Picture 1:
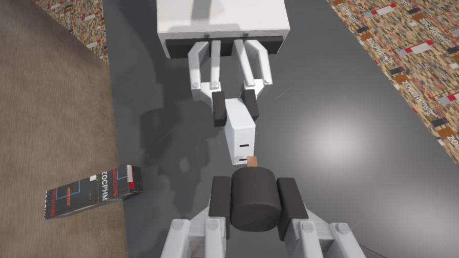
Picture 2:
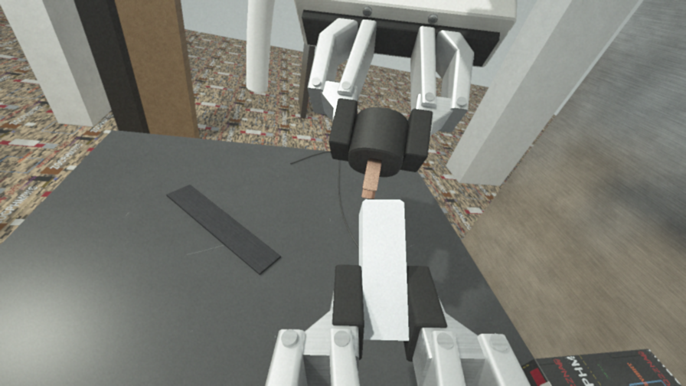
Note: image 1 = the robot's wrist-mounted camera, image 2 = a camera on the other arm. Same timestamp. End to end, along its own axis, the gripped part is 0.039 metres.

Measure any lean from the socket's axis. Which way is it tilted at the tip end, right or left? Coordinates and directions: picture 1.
right

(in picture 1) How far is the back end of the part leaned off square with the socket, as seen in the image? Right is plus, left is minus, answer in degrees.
-11.7°

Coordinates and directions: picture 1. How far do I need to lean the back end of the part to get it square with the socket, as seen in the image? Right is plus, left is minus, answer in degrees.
11.7°

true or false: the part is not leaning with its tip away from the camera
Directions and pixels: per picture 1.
true

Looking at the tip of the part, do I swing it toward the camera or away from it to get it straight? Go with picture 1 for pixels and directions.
Away

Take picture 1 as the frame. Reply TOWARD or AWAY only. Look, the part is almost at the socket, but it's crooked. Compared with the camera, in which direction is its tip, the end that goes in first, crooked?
TOWARD

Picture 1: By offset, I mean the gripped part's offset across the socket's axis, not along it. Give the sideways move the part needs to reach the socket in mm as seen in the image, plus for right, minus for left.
-2 mm

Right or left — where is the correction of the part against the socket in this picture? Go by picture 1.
Left

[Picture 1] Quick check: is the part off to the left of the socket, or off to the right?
It's off to the right.

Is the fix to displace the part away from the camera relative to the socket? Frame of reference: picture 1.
No
